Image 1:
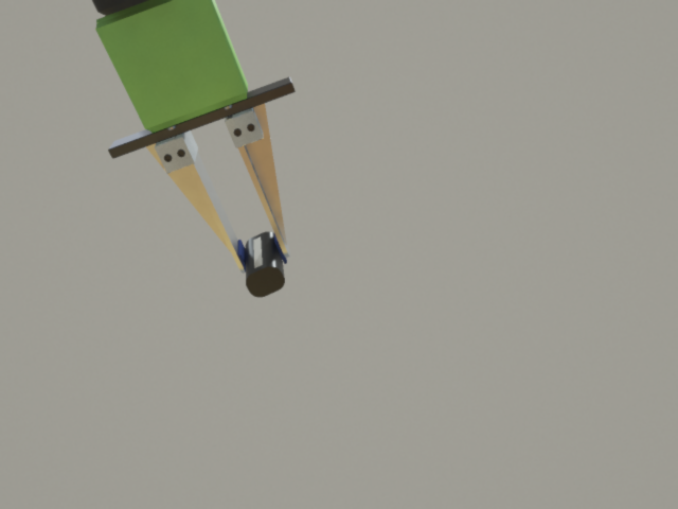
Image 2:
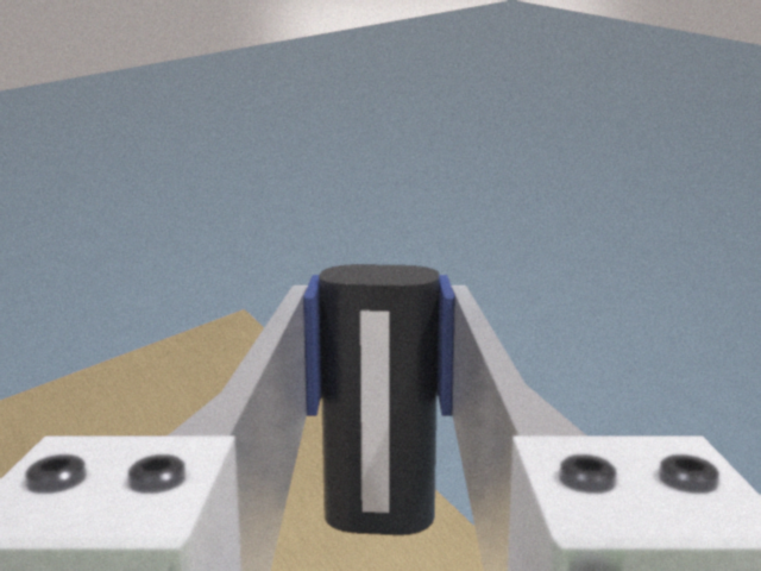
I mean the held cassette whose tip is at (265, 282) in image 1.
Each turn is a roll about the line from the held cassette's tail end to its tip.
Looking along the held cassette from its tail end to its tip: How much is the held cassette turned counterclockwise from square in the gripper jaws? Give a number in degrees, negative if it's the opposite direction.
-5.0
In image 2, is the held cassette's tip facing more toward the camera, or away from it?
away
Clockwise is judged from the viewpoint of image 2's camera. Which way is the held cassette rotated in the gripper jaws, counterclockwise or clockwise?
clockwise
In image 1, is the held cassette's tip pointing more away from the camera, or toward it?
toward
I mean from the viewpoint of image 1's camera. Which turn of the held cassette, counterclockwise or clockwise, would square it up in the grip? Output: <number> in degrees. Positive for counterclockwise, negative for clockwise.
-5.0
